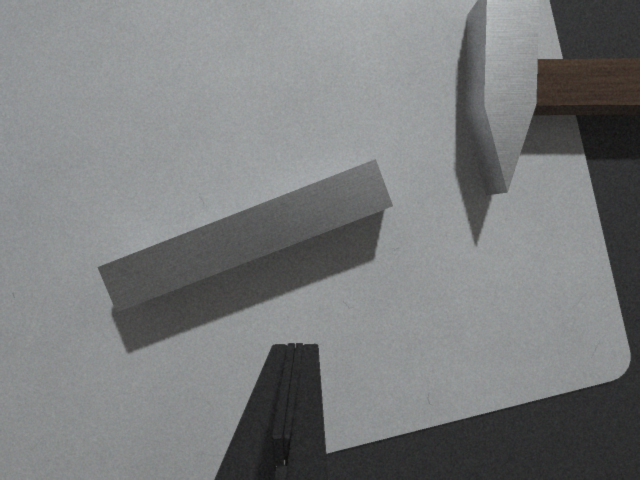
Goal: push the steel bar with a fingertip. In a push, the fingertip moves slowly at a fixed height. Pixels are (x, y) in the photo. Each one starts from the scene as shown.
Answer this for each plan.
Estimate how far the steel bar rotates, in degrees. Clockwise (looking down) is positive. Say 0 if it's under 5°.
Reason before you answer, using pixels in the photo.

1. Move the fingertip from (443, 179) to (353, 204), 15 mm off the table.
Center of mass: (248, 235)
Looking along the push, its line passes 1 mm right of the center of mass.
That leaves almost no lever to turn it.
Answer: 0

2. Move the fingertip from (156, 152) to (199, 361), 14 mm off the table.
Center of mass: (248, 235)
Looking along the push, its line passes 35 mm right of the center of mass.
Pushing on the right turns it counterclockwise.
Answer: -45

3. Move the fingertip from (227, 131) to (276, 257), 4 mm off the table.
Center of mass: (248, 235)
Looking along the push, its line passes 7 mm left of the center of mass.
Pushing on the left turns it clockwise.
Answer: 21

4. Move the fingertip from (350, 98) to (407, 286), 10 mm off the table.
Center of mass: (248, 235)
Looking along the push, its line passes 66 mm left of the center of mass.
Pushing on the left turns it clockwise.
Answer: 41

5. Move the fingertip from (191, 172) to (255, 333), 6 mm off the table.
Center of mass: (248, 235)
Looking along the push, its line passes 16 mm right of the center of mass.
Pushing on the right turns it counterclockwise.
Answer: -52
